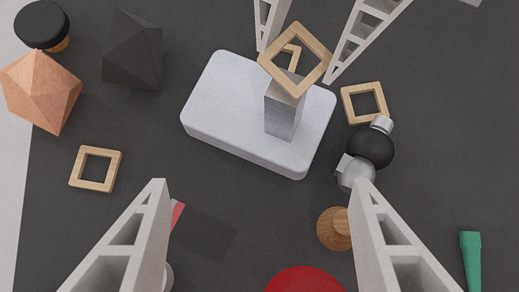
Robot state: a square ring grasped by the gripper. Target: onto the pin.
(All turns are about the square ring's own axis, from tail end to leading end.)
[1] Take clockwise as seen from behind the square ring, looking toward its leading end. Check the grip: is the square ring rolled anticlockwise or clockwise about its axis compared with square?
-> clockwise

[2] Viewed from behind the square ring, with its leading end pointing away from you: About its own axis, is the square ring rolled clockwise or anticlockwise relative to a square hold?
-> clockwise

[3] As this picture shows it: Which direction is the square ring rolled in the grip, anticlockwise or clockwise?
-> clockwise

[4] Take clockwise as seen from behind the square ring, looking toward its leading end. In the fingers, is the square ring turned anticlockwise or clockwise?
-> clockwise
